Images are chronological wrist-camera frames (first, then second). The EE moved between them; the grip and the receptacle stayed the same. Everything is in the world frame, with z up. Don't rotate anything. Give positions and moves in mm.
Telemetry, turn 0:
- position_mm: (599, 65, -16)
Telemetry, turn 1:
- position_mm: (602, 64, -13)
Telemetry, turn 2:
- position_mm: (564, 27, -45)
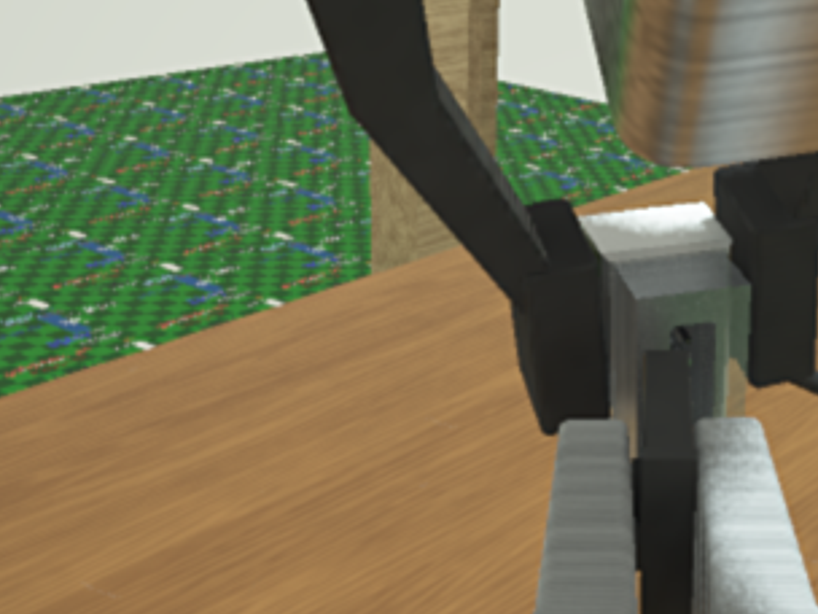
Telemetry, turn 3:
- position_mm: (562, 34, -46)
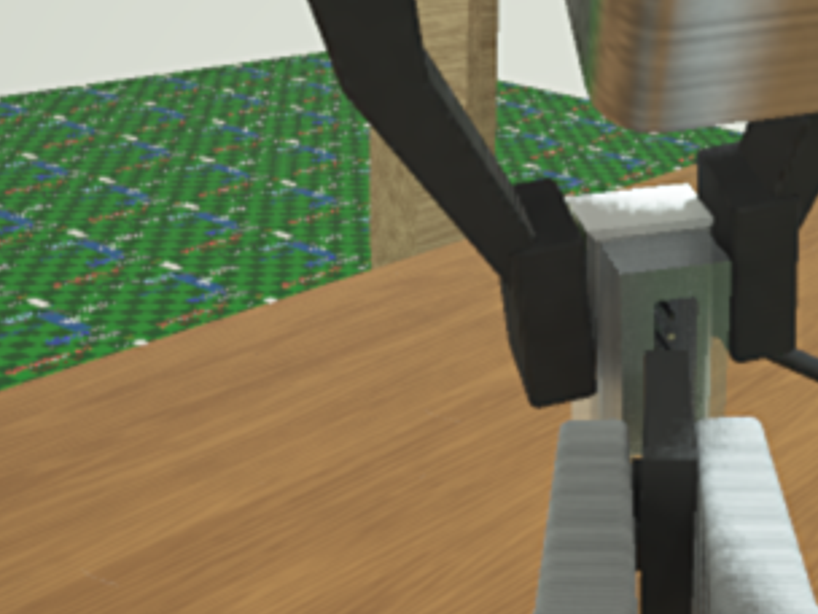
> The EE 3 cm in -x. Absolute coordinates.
(532, 34, -46)
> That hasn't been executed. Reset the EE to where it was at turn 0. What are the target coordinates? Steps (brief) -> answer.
Now at (562, 34, -46)
Move by (37, 31, 30)
x: 562 + 37 = 599
y: 34 + 31 = 65
z: -46 + 30 = -16
Final answer: (599, 65, -16)
